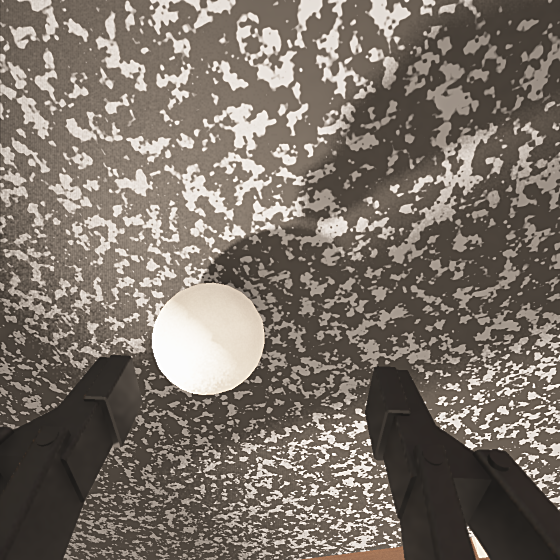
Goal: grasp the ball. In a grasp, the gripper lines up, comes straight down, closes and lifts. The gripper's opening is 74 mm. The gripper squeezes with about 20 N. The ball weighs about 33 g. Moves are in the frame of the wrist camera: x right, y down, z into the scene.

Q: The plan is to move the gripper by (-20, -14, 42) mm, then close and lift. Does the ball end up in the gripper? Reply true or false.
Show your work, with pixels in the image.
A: Open fingertips: (131, 321) and (299, 328)
Their height above the table: 20 mm
Way in: clear.
The fingers overlap it by 27 mm from their tips.
Width at the pads: 47 mm
Once gripped, the pads press on it head-on.
Weight: about 33 g
Center of mass: (210, 337), 4 mm horizontally from the middle of where it's gripped
The pads can hold that.
Answer: true

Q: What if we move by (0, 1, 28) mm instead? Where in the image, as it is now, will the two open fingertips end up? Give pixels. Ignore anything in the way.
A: (165, 362) and (351, 370)

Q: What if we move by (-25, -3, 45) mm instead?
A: (122, 345) and (287, 352)
